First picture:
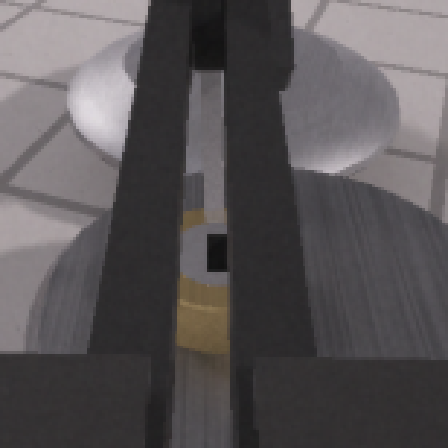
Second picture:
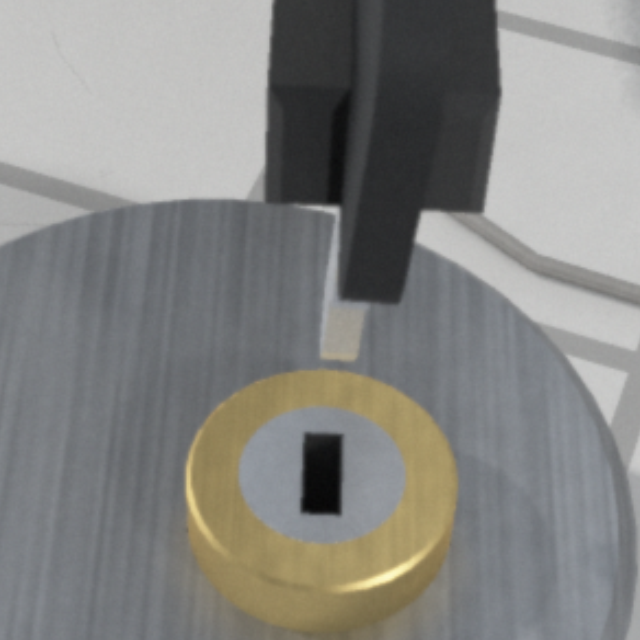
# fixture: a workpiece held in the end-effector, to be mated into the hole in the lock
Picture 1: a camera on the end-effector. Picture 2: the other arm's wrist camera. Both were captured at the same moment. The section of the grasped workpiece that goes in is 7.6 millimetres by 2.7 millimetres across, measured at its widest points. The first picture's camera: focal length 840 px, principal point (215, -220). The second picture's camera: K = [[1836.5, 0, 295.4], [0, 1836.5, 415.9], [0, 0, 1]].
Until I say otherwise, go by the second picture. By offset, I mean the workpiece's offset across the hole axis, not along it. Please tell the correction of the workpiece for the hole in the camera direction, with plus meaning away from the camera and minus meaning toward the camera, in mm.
-5.8 mm

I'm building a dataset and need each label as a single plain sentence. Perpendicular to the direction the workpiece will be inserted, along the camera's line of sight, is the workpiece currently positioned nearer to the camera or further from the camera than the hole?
It is positioned further from the camera.

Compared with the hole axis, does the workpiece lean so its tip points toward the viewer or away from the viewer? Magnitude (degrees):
7° away

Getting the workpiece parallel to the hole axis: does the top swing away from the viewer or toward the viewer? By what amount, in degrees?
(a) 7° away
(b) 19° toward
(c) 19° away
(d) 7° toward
a

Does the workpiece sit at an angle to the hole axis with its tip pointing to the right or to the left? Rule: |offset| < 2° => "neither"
Left

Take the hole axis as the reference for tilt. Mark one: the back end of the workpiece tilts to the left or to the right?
right

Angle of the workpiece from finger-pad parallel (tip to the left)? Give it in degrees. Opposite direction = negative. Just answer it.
3

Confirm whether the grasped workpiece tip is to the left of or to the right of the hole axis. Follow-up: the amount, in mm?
0.6 mm right

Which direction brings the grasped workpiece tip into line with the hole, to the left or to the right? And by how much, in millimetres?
0.6 mm left
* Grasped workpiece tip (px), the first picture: (214, 218)
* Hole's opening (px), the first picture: (218, 252)
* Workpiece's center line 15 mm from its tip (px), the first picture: (211, 107)
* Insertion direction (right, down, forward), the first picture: [-0.02, 0.99, 0.12]
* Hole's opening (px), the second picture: (322, 473)
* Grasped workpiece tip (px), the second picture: (337, 347)
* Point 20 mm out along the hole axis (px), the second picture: (331, 314)
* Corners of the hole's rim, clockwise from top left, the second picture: (303, 432), (343, 434), (341, 516), (300, 514)
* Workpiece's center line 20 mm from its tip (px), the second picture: (364, 196)
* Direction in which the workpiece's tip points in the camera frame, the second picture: [-0.07, 0.49, 0.87]
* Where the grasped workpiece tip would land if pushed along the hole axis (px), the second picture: (332, 417)
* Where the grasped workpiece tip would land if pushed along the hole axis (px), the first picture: (213, 280)

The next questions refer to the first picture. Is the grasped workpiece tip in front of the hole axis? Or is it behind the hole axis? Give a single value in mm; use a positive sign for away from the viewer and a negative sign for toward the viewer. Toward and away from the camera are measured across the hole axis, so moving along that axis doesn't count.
-5.7

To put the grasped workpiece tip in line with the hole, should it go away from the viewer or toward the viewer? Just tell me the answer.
Away

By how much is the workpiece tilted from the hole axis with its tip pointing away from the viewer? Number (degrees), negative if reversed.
-7
